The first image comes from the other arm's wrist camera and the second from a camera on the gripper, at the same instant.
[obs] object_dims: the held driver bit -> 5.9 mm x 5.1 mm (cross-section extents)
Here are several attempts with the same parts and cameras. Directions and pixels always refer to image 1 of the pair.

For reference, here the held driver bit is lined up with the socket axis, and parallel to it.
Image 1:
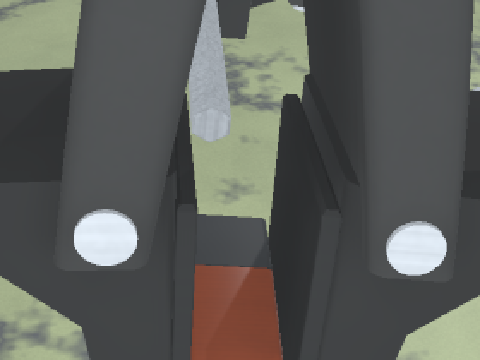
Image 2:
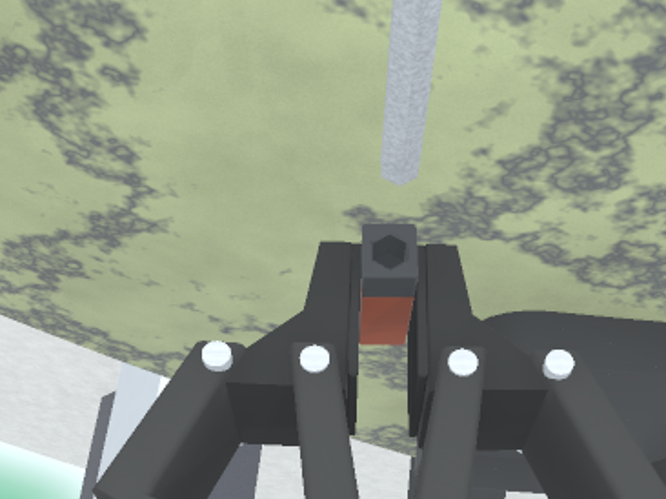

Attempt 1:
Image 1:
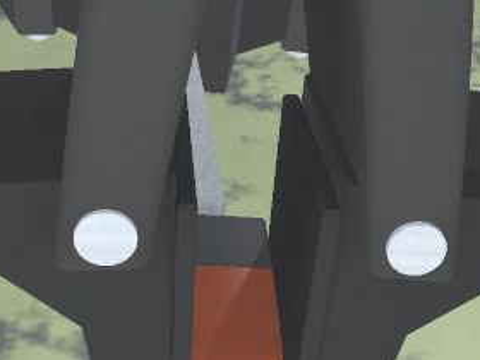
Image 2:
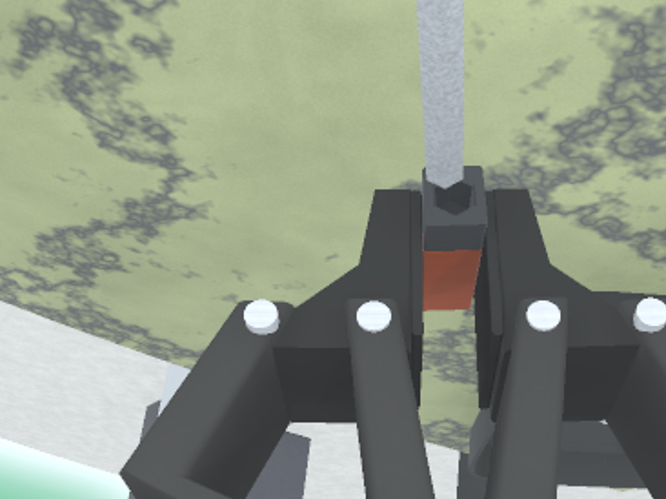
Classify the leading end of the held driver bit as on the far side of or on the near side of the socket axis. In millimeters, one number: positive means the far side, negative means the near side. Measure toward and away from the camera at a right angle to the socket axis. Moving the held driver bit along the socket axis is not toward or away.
0
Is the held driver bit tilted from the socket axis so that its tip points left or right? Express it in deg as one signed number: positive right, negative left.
3
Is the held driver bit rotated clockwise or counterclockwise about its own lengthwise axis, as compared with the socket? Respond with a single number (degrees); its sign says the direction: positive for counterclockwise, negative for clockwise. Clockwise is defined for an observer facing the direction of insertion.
-2

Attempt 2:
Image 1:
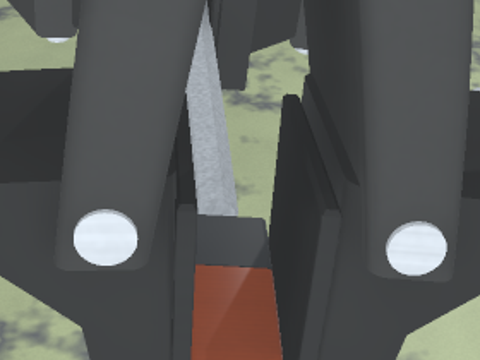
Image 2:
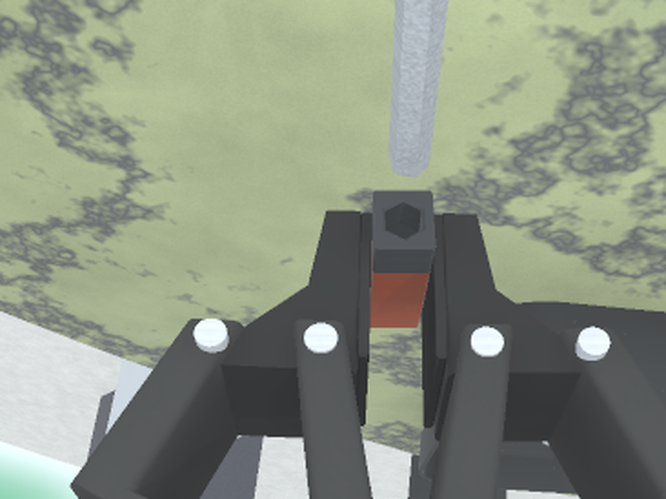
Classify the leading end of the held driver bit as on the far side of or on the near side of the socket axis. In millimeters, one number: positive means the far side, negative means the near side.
4
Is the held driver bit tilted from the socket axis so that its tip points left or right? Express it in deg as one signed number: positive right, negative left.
1
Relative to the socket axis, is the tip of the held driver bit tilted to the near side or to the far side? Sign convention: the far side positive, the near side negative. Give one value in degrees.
2
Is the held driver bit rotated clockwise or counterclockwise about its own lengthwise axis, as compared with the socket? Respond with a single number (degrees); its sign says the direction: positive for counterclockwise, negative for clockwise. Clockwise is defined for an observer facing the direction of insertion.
16
